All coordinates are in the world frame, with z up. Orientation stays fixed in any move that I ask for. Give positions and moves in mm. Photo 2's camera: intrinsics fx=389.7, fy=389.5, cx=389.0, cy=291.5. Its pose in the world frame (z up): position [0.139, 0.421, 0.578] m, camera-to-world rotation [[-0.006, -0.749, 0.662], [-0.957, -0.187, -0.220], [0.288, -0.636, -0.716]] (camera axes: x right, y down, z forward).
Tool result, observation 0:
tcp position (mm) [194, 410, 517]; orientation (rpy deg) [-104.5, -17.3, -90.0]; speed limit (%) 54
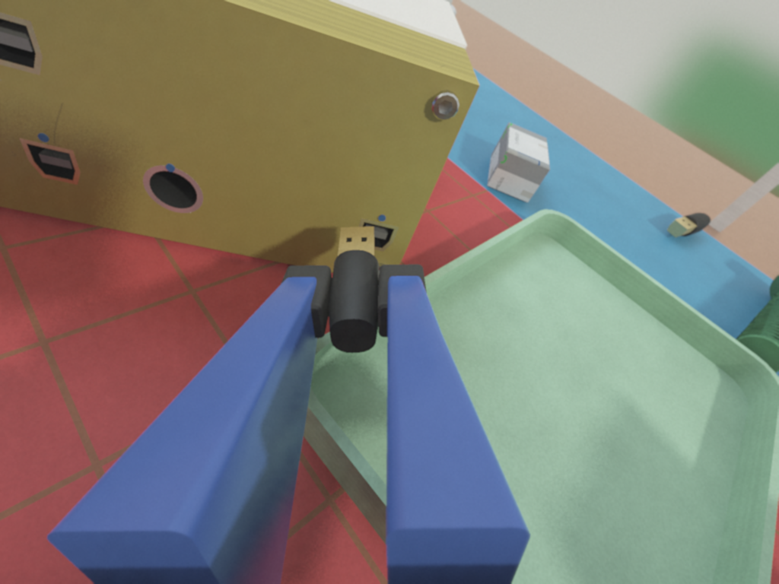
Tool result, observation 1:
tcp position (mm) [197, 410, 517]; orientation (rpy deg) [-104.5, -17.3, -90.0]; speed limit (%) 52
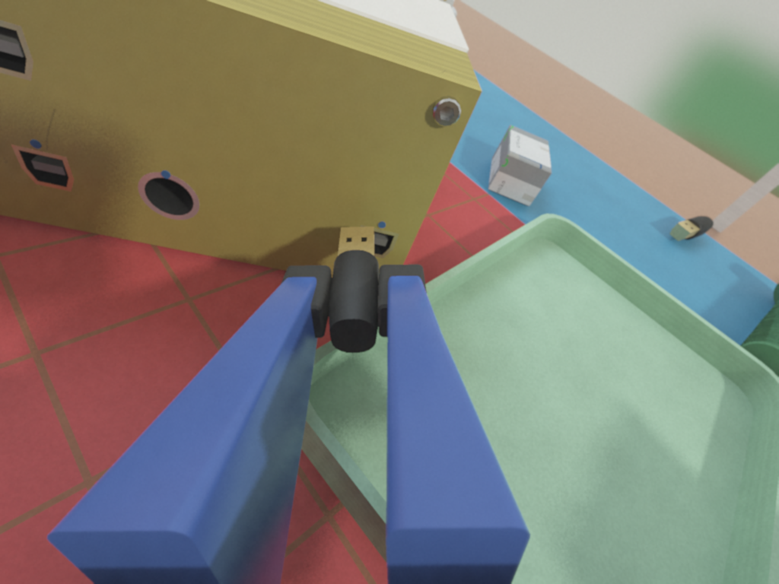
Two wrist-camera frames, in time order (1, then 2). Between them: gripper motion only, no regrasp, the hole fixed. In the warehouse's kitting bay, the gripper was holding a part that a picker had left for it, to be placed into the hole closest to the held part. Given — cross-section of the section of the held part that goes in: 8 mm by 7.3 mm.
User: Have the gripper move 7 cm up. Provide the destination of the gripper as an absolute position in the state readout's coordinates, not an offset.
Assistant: [197, 410, 587]
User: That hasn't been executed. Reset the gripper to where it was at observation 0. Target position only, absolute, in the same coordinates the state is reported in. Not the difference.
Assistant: [194, 410, 517]
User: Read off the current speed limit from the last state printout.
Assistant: 52%
